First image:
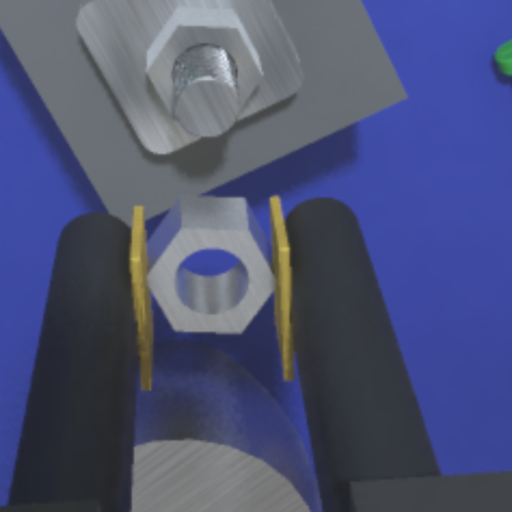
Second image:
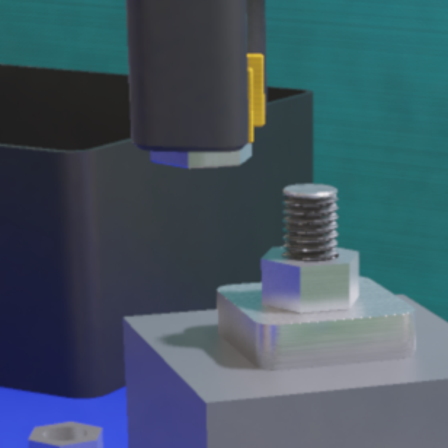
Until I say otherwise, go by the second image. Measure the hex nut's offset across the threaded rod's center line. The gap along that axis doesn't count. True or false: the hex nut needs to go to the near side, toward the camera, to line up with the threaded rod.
True

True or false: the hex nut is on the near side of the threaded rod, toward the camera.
False

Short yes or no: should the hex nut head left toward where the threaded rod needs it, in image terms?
No
